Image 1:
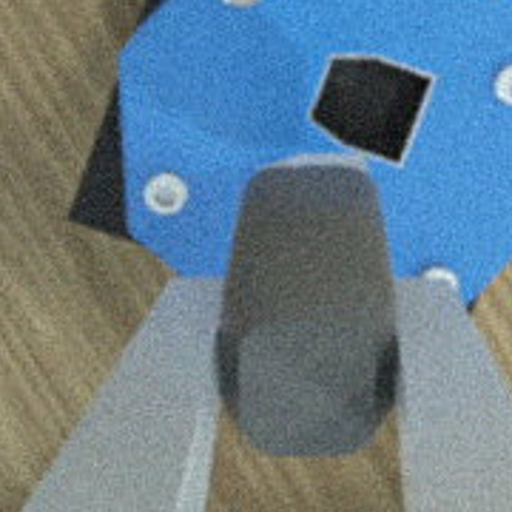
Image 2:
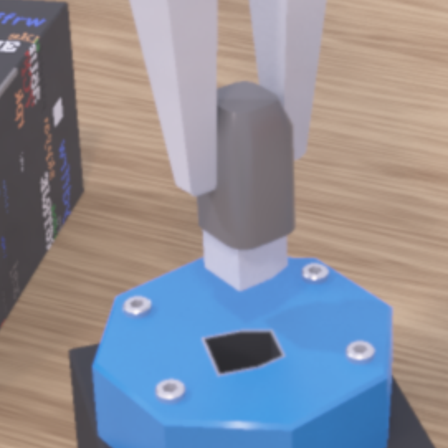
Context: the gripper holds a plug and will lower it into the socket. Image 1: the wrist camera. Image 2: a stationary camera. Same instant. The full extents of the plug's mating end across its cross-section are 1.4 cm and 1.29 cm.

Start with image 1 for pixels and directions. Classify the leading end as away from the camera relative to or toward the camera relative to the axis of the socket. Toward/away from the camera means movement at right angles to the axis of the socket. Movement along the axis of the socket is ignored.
Away
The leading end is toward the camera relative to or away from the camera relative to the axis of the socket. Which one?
Away
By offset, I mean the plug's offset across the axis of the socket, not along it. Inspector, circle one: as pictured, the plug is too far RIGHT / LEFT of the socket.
Left
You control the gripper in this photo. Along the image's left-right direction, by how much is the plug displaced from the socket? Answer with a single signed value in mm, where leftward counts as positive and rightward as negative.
+9.3 mm
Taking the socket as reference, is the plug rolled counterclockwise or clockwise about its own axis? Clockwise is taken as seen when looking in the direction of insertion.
Counterclockwise
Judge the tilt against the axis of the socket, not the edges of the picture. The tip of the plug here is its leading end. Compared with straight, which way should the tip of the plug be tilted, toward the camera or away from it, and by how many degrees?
Away from the camera, 2°
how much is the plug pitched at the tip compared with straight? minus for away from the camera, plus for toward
+2°
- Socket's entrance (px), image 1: [368, 104]
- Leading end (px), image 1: [311, 200]
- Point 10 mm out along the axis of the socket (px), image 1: [373, 126]
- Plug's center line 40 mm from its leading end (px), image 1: [307, 382]
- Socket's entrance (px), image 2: [244, 349]
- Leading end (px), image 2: [248, 268]
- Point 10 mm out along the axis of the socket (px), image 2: [242, 310]
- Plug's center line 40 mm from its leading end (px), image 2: [241, 101]
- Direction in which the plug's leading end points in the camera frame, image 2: [0.01, 0.91, 0.41]
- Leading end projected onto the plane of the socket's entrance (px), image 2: [250, 316]
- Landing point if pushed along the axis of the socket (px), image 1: [310, 168]
